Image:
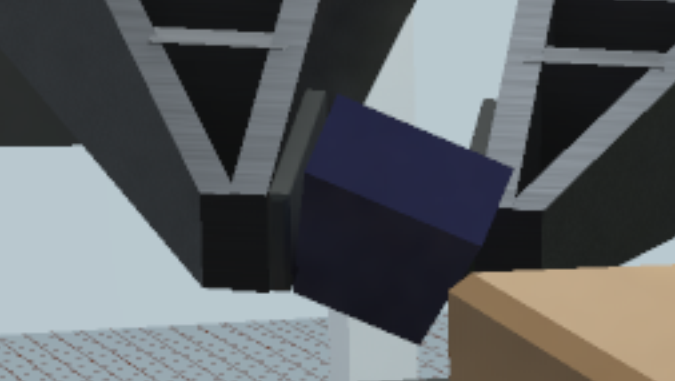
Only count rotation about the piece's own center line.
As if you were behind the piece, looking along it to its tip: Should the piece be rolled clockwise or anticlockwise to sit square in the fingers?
clockwise
